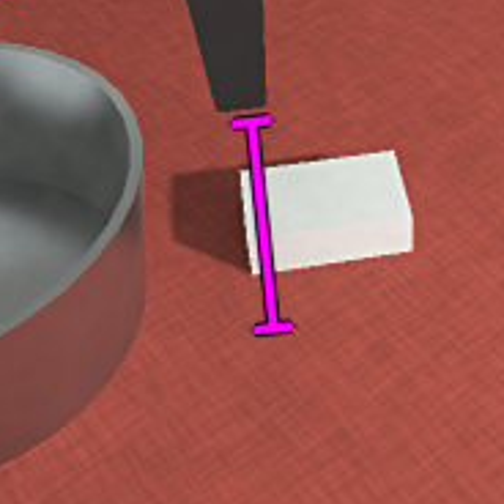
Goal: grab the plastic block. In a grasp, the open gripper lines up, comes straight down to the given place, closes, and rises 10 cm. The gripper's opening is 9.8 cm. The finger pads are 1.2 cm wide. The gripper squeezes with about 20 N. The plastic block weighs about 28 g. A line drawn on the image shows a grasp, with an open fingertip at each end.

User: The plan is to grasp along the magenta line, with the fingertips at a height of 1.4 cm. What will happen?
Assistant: It's held firmly, and lifts cleanly.
